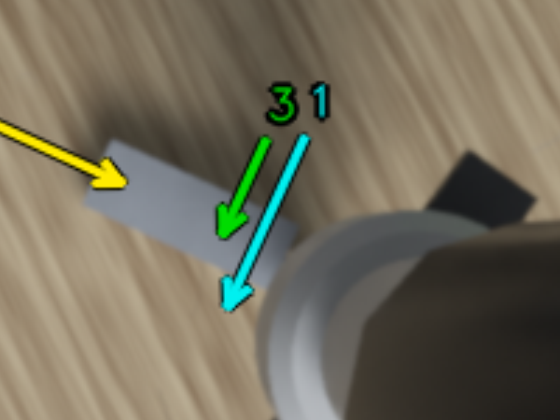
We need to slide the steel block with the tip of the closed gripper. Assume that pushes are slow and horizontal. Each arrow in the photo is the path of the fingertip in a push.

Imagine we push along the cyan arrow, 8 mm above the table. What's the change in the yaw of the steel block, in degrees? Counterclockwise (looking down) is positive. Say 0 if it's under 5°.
-52

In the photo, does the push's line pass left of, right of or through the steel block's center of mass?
Right of it

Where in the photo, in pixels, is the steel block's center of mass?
(189, 215)

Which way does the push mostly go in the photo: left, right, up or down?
down

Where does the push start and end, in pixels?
From (304, 138) to (228, 305)
